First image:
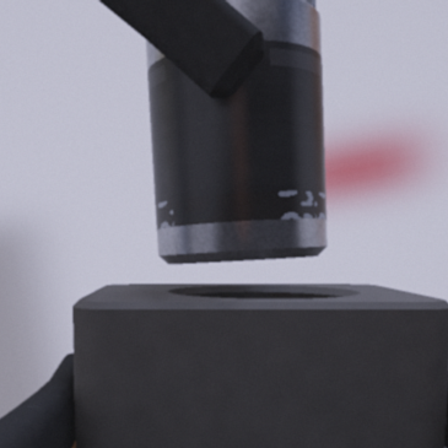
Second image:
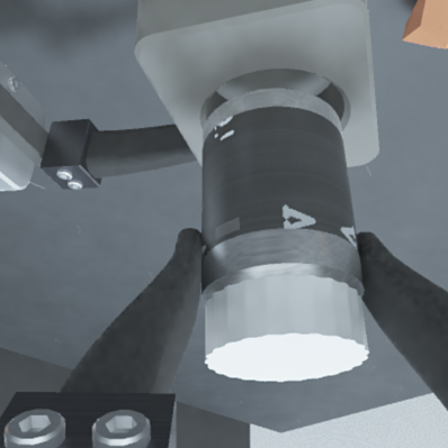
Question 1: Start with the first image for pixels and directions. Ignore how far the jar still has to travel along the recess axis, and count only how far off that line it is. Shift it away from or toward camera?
Away
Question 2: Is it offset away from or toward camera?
Toward
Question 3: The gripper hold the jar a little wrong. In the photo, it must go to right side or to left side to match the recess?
Right side
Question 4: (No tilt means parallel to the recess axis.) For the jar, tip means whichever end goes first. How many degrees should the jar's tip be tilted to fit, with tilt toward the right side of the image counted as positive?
-3°
